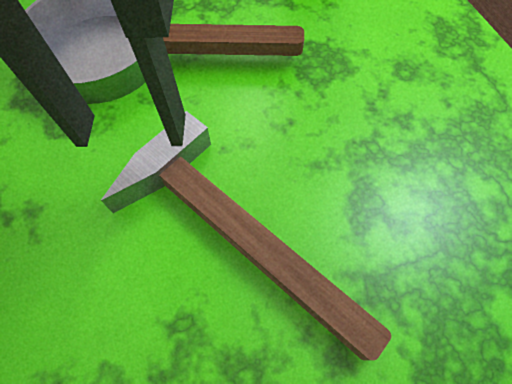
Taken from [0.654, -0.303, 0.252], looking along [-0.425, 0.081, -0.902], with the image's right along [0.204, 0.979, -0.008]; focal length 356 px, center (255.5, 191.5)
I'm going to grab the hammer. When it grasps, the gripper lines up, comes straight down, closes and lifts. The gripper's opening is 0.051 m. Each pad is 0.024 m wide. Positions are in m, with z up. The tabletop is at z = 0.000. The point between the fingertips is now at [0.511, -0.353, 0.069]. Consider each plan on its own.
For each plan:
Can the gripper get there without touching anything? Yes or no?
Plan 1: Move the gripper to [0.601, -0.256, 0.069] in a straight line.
Yes
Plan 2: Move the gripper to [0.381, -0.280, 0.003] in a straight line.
No
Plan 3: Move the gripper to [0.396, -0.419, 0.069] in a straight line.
Yes
